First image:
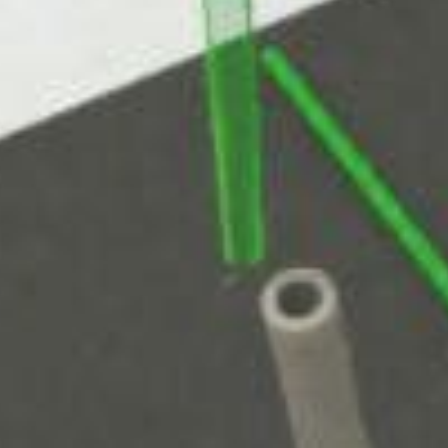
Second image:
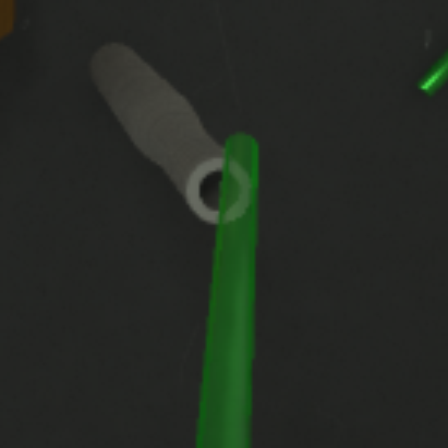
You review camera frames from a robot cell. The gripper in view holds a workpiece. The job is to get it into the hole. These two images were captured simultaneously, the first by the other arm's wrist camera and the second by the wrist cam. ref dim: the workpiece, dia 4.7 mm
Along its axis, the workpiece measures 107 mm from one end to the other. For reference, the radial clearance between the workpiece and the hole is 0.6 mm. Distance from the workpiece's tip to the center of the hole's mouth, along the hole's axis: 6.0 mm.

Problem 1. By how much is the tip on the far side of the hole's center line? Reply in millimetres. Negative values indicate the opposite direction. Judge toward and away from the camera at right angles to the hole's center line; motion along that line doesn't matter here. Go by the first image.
5.2

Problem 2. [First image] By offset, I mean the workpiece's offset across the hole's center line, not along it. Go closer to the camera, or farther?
Closer.

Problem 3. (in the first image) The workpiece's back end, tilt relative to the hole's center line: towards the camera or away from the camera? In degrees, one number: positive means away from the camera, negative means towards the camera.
-16

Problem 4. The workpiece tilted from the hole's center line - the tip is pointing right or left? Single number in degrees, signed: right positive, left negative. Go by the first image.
-4

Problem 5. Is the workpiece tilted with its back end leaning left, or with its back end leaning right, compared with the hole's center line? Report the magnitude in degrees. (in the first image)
right, 4°
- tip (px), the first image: (243, 250)
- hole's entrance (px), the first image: (298, 298)
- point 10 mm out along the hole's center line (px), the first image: (288, 255)
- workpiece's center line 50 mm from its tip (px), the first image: (232, 90)
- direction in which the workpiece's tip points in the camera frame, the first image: [-0.12, 0.43, 0.90]
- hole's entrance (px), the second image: (219, 190)
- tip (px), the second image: (241, 149)
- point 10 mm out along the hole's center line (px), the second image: (232, 206)
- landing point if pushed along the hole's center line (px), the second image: (233, 141)
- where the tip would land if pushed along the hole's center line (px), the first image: (250, 276)

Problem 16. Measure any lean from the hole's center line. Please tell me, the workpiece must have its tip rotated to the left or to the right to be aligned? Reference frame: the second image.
To the left.

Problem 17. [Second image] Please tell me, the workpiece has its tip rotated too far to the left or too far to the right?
Too far to the right.
